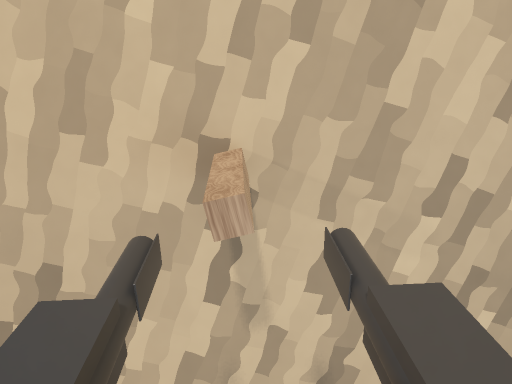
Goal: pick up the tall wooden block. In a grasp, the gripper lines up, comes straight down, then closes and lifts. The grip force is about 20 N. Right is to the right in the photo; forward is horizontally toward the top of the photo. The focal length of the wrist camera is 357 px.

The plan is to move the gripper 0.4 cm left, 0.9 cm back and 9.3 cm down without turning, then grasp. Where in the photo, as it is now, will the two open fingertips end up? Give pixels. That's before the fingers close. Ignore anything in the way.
[183, 194] and [286, 190]

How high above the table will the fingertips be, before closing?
6.9 cm

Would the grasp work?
Yes.
